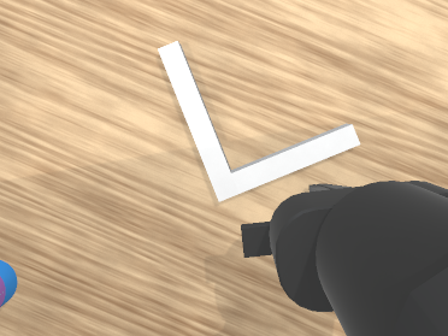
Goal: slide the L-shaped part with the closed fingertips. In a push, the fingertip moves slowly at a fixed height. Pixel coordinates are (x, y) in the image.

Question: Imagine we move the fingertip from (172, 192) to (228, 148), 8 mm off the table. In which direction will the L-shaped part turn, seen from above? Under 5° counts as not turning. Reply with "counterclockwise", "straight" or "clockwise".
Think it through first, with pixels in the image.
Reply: In the image, it goes mostly right.
The center of mass is at (241, 137).
The push's line passes through the center of mass.
Pushing right, through the center of mass, slides it with almost no turn.
Answer: straight
